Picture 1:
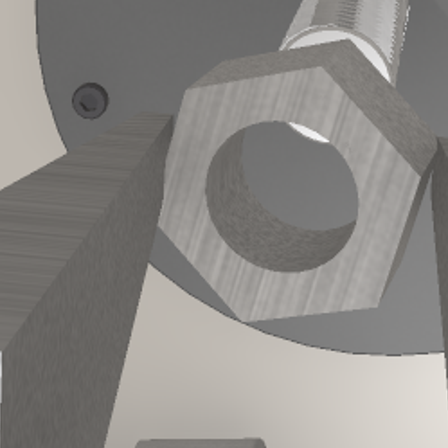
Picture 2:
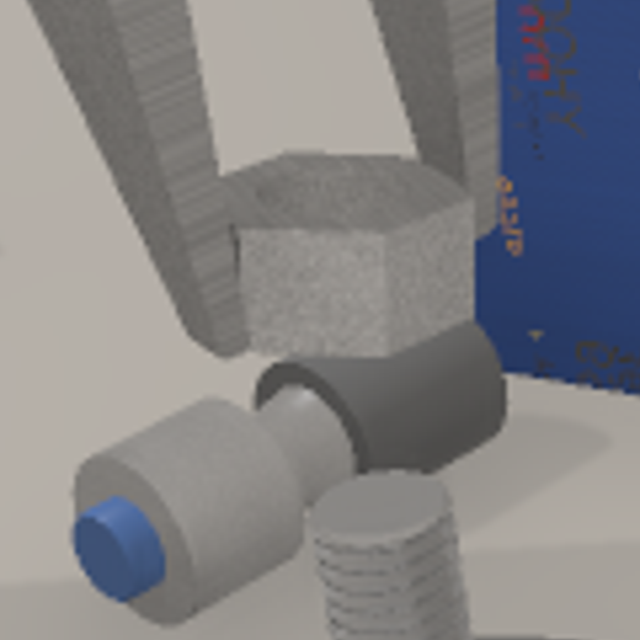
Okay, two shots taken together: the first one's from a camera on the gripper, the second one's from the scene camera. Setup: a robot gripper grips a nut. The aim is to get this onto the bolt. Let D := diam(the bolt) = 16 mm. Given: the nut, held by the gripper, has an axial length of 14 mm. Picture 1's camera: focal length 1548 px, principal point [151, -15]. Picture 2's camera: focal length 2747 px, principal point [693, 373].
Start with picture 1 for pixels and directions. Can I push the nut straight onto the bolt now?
No. Tilt the nut's back end 8° right, pivoting on its leading end. Shift the nut 2.4 mm to the near side. Then push it straight on.
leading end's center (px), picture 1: [311, 160]
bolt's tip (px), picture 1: [331, 86]
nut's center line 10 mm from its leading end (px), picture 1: [289, 187]
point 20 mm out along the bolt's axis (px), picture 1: [316, 133]
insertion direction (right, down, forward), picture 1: [0.19, -0.20, 0.96]
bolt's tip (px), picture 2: [379, 502]
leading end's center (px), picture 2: [337, 312]
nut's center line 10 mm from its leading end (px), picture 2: [334, 223]
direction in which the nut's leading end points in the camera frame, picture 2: [-0.02, 0.93, 0.38]
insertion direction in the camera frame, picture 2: [0.09, 0.89, 0.45]
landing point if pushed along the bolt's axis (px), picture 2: [368, 495]
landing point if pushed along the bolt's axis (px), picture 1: [328, 105]
